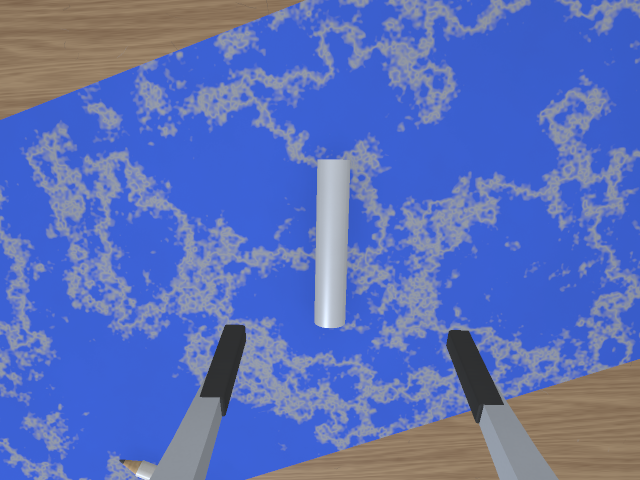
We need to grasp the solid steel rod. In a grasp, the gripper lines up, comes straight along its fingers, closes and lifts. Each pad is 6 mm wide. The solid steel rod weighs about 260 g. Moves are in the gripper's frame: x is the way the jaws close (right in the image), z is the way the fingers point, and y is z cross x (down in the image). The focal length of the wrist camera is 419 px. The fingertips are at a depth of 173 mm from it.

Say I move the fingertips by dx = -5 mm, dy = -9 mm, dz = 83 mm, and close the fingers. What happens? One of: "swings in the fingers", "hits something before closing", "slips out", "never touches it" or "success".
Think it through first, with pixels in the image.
Open fingertips: (261, 230) and (404, 233)
Their height above the table: 30 mm
Way in: clear.
Between the pads: nothing. They close 9 mm short of it.
Answer: never touches it

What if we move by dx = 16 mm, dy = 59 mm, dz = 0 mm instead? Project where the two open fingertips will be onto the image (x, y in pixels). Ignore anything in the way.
(286, 434) and (462, 439)

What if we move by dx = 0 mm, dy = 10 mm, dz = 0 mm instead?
(247, 351) and (443, 356)

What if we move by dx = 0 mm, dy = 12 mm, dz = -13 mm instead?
(242, 377) and (450, 383)

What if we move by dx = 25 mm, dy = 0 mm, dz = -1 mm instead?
(306, 336) and (509, 341)

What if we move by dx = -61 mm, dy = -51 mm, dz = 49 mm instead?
(128, 176) and (305, 180)

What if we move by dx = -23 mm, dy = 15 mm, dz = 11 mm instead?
(201, 344) and (384, 348)

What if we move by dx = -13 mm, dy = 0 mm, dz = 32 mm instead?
(230, 290) and (402, 294)

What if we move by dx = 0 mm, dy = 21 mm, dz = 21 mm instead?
(256, 341) and (429, 345)
